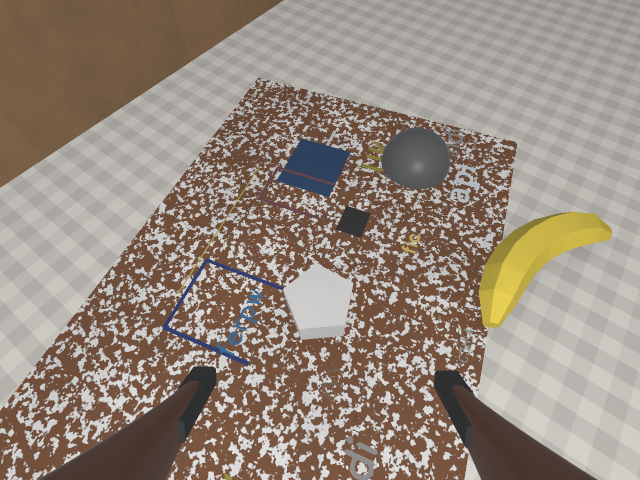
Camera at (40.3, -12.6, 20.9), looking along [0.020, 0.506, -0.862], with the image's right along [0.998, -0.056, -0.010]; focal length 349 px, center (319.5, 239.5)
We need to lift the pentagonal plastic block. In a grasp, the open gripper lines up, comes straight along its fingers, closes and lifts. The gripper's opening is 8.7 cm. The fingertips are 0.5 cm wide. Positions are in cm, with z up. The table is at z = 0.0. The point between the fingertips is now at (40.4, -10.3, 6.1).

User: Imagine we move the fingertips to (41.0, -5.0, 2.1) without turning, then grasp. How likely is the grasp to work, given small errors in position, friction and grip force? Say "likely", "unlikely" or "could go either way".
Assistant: could go either way

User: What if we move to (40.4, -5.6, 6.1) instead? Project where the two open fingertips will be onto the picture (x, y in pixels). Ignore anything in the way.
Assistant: (226, 270) and (411, 272)

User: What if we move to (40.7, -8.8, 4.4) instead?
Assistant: (234, 347) and (422, 350)

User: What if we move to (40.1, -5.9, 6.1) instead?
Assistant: (218, 275) and (405, 277)

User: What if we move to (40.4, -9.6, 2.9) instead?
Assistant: (235, 370) and (412, 373)

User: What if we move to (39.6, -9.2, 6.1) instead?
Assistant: (199, 349) and (408, 352)

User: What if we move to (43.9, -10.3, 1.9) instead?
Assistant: (306, 385) and (479, 388)
